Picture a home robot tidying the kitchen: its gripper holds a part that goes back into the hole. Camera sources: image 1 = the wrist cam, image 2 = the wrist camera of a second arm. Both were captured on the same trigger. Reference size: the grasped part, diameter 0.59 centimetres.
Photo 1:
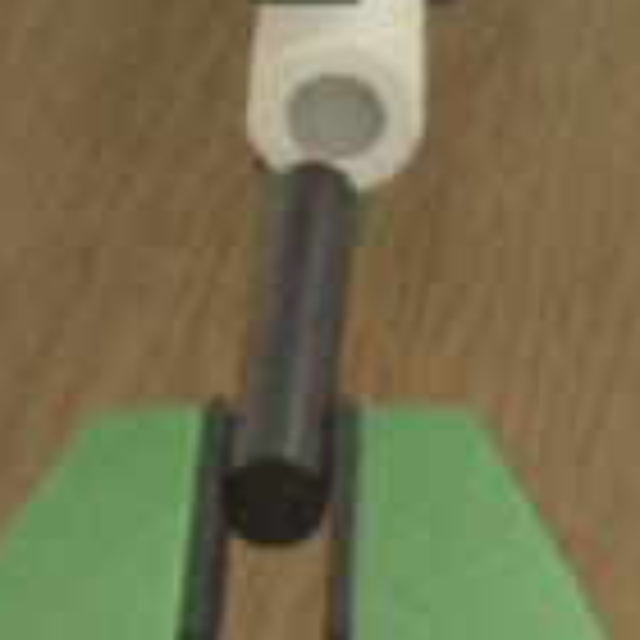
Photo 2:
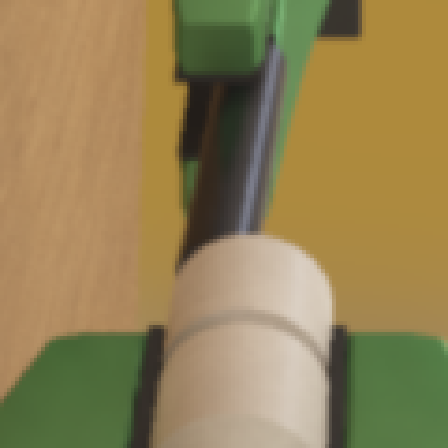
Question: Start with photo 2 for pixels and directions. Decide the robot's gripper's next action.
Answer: Tilt the part's tail end 2 degrees to the left, pivoting on its tip. Move the part 3 mm to the right and 2 mm nearer to the camera. Then push it straight in.
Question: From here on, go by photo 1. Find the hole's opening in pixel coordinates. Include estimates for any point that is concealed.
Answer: [334, 120]
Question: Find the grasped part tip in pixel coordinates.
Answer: [313, 201]
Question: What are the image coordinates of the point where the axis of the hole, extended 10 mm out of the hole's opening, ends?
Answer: [330, 195]
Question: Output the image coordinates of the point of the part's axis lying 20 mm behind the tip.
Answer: [292, 359]
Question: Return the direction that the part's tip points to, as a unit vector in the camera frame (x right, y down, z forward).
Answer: [0.02, -0.49, 0.87]
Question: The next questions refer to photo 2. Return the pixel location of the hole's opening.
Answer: [251, 300]
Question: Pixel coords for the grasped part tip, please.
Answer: [214, 277]
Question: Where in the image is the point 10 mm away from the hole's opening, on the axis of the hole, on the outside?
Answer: [258, 229]
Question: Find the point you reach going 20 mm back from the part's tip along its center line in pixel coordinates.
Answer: [238, 152]
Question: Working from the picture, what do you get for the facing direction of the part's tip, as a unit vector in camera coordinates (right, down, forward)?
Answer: [-0.03, 0.48, -0.88]
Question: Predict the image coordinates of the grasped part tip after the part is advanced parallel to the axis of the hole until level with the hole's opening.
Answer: [210, 316]
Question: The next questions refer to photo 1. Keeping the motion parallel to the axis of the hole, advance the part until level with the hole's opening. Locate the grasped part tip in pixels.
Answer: [315, 161]
